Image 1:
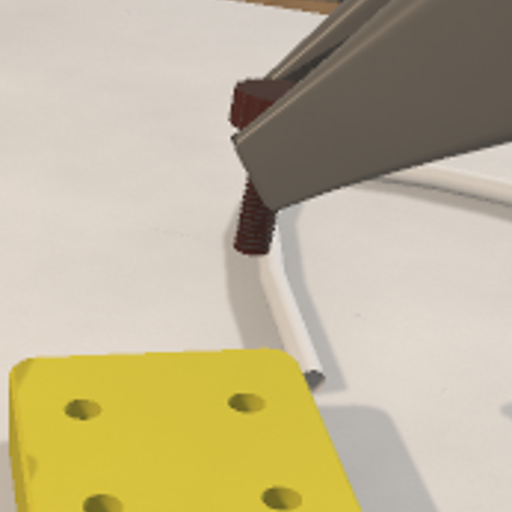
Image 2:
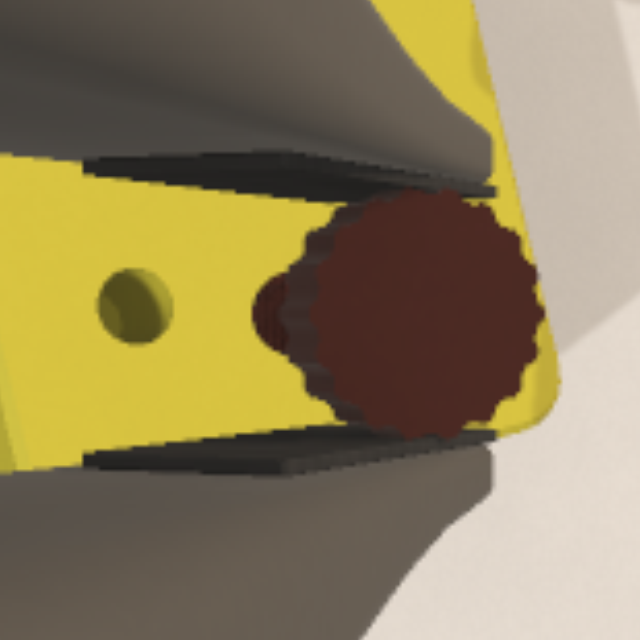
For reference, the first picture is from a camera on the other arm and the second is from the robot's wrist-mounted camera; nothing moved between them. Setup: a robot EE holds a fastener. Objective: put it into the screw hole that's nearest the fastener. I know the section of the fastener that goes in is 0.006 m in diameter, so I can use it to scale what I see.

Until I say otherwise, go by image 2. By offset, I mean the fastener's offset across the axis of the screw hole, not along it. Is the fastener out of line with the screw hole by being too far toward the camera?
No
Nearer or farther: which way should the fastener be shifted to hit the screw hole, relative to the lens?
Nearer
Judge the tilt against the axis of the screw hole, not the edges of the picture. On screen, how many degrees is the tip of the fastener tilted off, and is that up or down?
5°, up
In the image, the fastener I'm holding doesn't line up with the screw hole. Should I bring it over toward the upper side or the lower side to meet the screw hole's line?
upper
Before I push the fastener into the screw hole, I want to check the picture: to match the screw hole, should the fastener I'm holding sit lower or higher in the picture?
higher
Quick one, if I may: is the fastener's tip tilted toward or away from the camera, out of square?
Away
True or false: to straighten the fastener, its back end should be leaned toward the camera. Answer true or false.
false
